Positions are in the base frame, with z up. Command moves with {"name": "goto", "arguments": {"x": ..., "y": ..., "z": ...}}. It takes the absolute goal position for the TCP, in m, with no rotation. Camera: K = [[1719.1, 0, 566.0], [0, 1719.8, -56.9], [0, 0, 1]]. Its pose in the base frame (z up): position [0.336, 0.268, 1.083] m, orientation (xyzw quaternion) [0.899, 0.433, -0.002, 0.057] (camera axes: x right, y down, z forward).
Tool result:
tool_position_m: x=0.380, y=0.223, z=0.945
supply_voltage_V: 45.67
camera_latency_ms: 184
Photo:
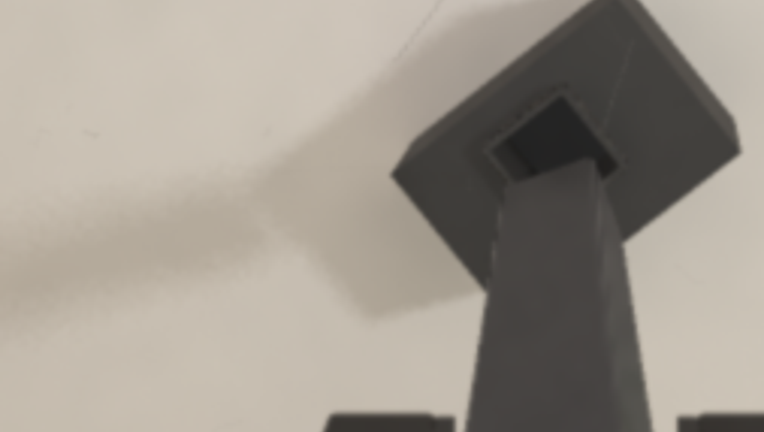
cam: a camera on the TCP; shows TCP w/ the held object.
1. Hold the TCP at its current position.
{"name": "goto", "arguments": {"x": 0.380, "y": 0.223, "z": 0.945}}

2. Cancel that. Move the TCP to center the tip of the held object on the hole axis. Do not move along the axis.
{"name": "goto", "arguments": {"x": 0.376, "y": 0.223, "z": 0.945}}
